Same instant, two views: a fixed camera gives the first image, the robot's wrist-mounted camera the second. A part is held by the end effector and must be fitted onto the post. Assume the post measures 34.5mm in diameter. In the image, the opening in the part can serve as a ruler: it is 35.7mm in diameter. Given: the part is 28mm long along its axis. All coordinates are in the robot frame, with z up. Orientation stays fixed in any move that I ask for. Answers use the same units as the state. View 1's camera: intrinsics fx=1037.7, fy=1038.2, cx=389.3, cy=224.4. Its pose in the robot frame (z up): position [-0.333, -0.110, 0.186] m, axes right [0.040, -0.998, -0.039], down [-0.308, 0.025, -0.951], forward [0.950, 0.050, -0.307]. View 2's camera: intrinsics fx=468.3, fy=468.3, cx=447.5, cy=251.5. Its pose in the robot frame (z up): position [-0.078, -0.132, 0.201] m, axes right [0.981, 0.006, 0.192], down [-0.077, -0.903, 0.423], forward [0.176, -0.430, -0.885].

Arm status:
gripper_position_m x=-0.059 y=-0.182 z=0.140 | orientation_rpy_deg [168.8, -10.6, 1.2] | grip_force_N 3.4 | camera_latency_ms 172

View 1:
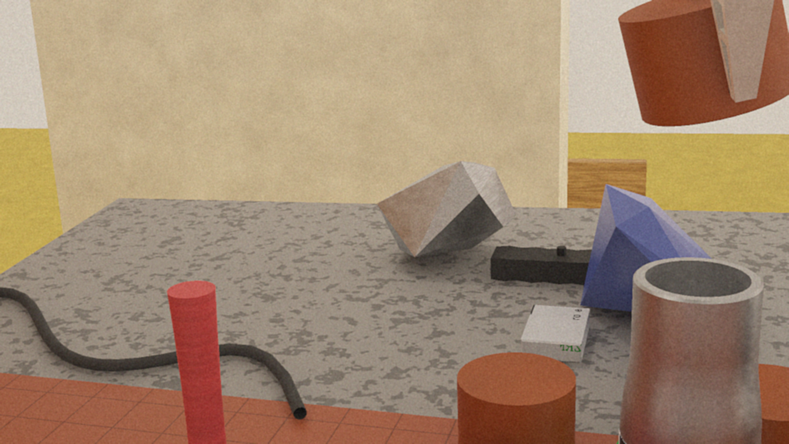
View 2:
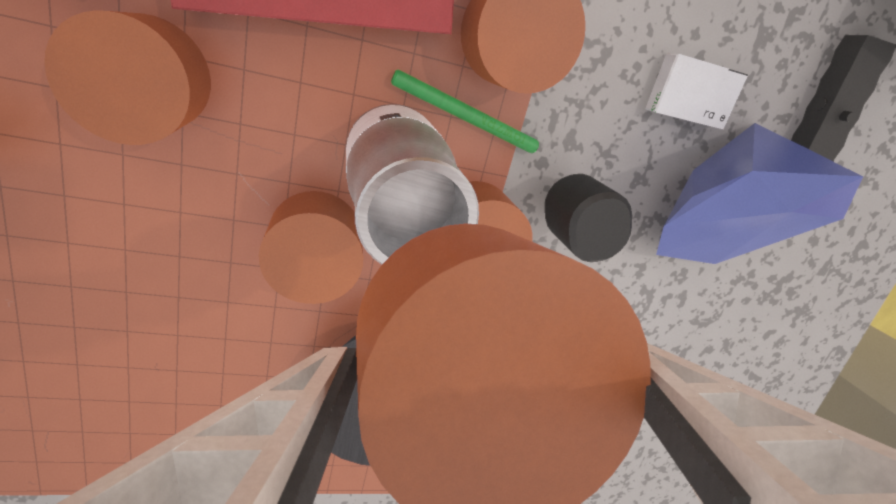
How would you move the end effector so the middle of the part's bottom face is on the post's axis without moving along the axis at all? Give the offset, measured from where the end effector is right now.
x=-0.002 y=0.003 z=0.000
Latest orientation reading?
[168.8, -10.6, 1.2]
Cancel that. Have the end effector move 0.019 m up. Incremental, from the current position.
x=0.000 y=0.000 z=0.019
